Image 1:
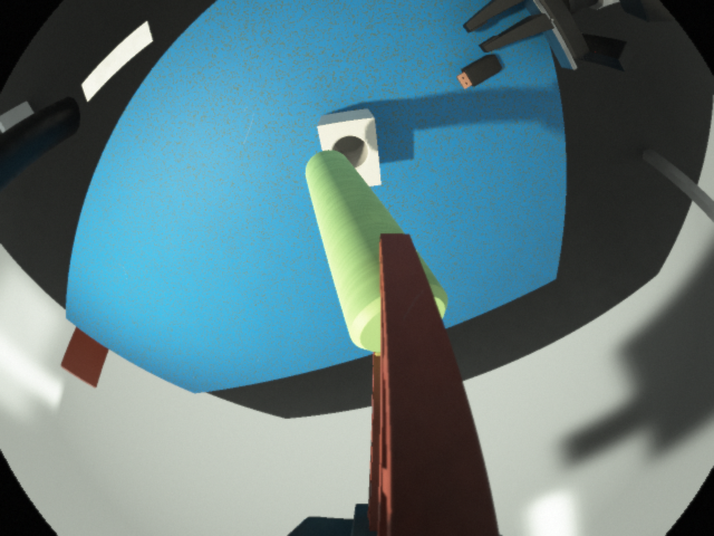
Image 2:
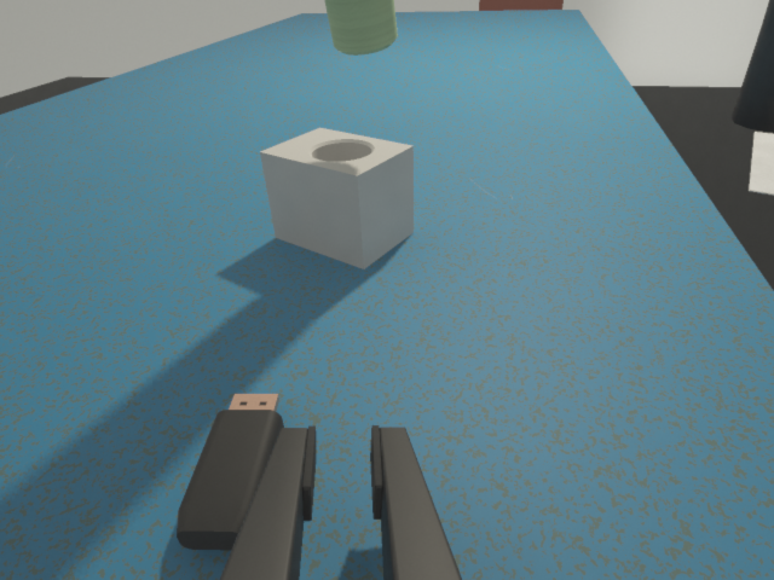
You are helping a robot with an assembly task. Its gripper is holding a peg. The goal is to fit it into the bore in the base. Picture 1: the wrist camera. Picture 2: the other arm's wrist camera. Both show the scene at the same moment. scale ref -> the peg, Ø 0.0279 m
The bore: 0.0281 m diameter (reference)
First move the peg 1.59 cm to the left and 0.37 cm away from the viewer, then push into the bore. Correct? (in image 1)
Not yet. That move goes the wrong way. Tilt the peg's rear end 11° to the left and 3° away from the viewer, pivoting on its leading end. Move the peg 1.59 cm to the right and 0.37 cm away from the viewer. Then slide it straight in.
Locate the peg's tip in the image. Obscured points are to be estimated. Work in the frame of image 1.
(327, 170)
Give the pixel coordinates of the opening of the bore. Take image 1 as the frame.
(350, 153)
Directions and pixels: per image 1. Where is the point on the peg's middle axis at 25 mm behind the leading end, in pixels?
(335, 185)
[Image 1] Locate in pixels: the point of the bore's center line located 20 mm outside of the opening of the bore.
(351, 162)
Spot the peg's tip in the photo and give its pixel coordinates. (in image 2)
(366, 44)
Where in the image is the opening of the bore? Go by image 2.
(341, 149)
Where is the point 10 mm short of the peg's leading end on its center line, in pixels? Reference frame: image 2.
(362, 19)
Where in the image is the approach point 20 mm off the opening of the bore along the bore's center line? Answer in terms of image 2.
(337, 105)
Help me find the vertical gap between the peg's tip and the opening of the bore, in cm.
4.26
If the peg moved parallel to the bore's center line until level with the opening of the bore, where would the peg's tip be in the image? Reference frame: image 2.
(371, 142)
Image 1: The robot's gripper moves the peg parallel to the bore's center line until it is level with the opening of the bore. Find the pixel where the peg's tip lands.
(329, 149)
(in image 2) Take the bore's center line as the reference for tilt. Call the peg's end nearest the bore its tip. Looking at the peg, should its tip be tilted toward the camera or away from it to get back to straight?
toward
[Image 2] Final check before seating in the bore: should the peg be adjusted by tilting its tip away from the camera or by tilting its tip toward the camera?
It should be adjusted by tilting its tip 10° toward the camera.
